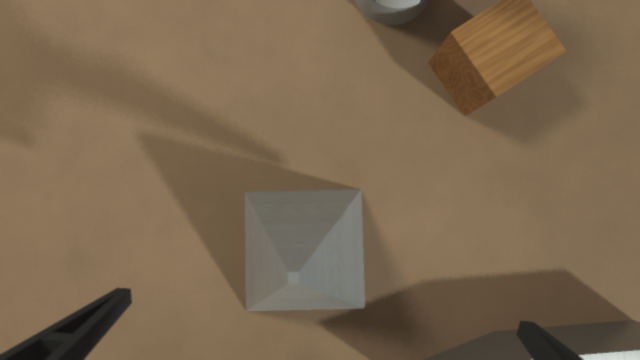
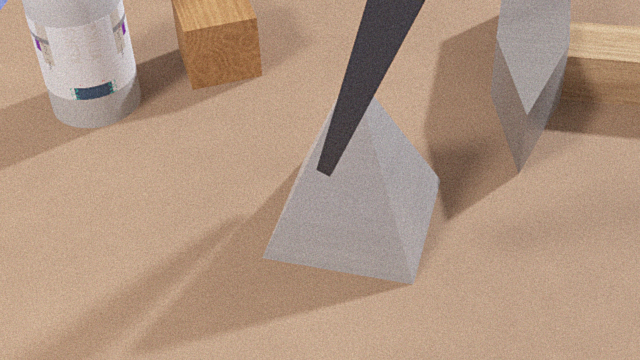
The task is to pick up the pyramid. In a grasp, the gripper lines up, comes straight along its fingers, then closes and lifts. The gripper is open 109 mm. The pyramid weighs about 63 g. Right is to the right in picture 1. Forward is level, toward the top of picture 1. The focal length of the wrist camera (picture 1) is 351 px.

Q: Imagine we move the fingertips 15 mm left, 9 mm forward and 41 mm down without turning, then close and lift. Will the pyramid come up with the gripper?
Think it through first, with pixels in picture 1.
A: Open fingertips: (150, 245) and (422, 267)
Their height above the table: 25 mm
Way in: clear.
The fingers overlap it by 27 mm from their tips.
Width at the pads: 35 mm
Once gripped, the pads press on it about 25° from head-on.
Weight: about 63 g
Center of mass: (302, 254)
The pads can hold that.
Answer: Yes.

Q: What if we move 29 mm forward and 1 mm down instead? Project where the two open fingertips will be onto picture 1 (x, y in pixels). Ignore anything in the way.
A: (137, 192) and (511, 221)

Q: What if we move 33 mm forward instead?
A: (137, 180) and (515, 209)

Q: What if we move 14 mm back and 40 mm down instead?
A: (184, 306) and (462, 329)

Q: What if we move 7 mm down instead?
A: (144, 289) and (504, 319)

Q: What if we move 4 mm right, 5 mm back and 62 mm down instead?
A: (212, 272) and (451, 292)

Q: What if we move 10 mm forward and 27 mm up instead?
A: (64, 278) and (588, 321)

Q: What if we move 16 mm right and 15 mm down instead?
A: (205, 284) and (542, 311)
